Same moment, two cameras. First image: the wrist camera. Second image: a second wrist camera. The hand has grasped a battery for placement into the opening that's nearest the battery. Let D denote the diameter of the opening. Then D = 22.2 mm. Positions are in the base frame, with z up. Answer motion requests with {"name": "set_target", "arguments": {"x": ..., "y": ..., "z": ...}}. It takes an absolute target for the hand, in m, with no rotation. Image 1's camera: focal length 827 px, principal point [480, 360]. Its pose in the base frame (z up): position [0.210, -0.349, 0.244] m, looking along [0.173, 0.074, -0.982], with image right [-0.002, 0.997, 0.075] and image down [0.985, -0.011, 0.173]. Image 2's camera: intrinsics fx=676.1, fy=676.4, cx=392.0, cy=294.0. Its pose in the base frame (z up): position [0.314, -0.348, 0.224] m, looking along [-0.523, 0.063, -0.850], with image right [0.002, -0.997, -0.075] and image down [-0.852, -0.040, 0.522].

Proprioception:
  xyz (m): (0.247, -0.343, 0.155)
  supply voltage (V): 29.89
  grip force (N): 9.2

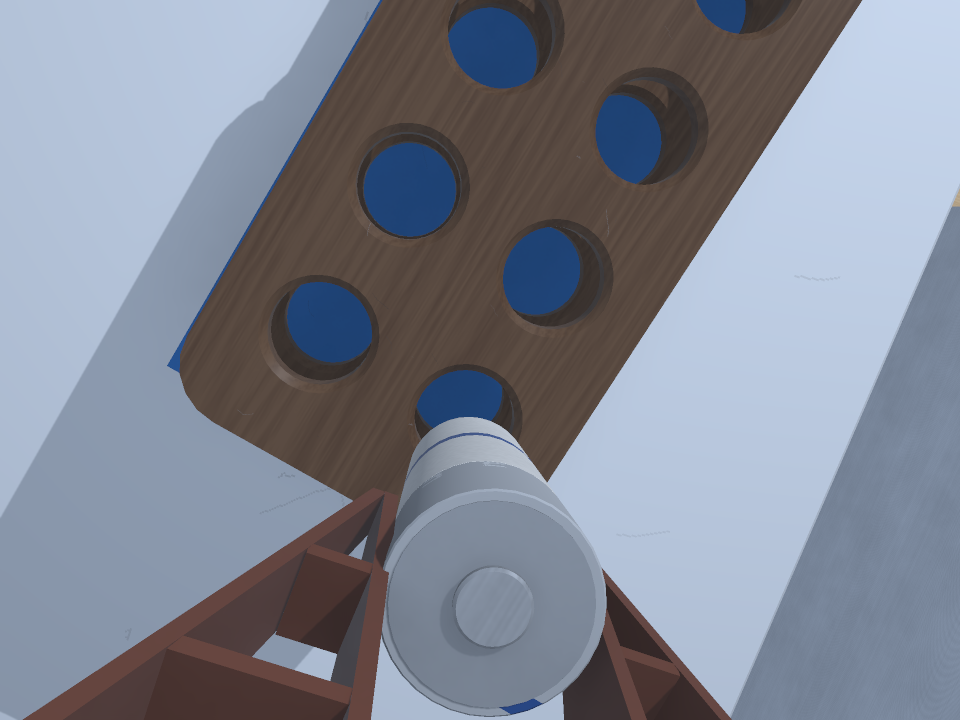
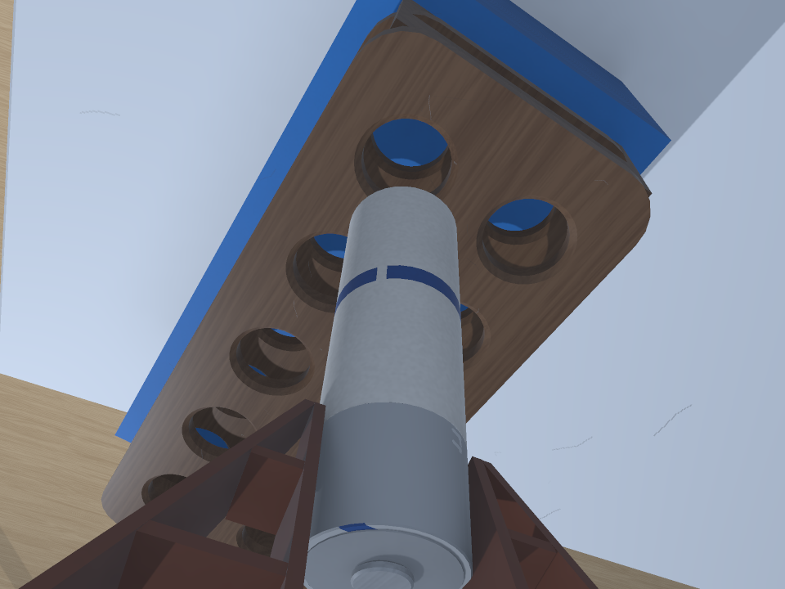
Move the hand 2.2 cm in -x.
{"name": "set_target", "arguments": {"x": 0.225, "y": -0.343, "z": 0.155}}
